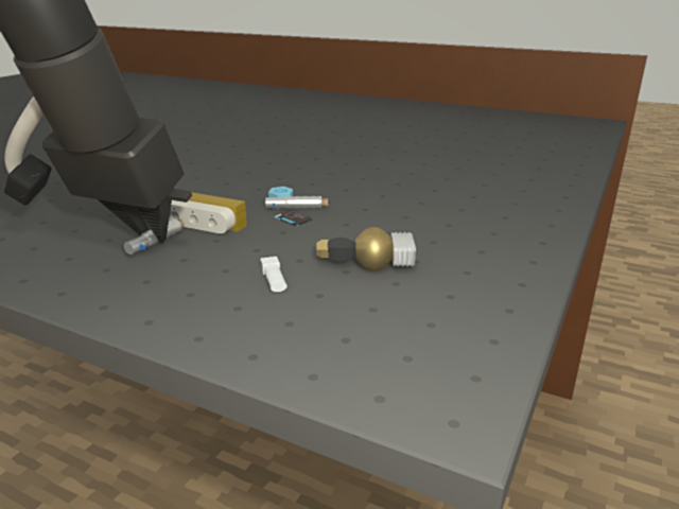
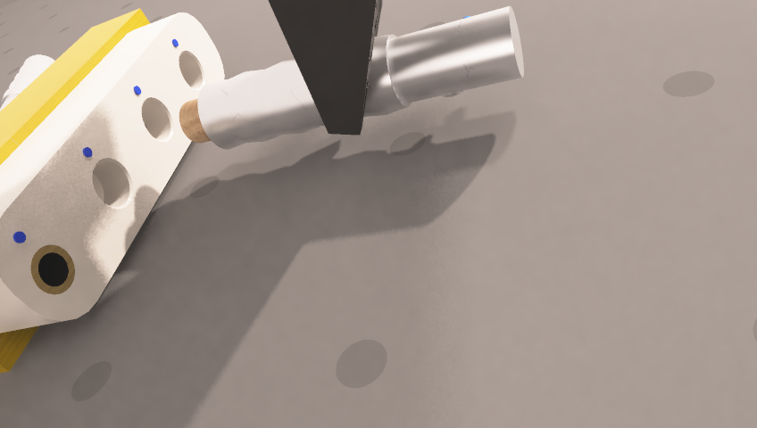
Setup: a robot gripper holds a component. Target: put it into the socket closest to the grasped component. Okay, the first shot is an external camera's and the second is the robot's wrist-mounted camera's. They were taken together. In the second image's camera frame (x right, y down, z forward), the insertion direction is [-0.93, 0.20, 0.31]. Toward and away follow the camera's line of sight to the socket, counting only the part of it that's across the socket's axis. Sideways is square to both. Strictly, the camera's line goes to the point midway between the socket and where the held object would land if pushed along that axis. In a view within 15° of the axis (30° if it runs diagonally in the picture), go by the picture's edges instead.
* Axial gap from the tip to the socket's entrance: 1.3 cm
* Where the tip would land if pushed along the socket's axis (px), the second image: x=147, y=136
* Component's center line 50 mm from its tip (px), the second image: x=405, y=69
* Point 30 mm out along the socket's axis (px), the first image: x=175, y=229
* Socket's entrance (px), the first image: x=193, y=219
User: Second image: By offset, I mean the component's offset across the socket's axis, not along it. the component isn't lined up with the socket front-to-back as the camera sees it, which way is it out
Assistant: forward, toward the camera
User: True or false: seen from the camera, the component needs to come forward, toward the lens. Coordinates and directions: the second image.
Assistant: False
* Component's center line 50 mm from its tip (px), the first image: x=145, y=240
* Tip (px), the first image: x=181, y=222
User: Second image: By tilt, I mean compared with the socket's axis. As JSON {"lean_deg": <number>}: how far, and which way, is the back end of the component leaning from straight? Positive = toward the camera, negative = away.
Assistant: {"lean_deg": 5}
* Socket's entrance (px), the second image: x=158, y=119
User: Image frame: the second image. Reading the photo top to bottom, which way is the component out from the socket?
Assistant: Toward the bottom
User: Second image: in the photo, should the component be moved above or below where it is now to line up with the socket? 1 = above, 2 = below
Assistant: 1
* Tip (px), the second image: x=193, y=122
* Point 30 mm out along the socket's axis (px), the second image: x=268, y=85
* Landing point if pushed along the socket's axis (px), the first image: x=188, y=218
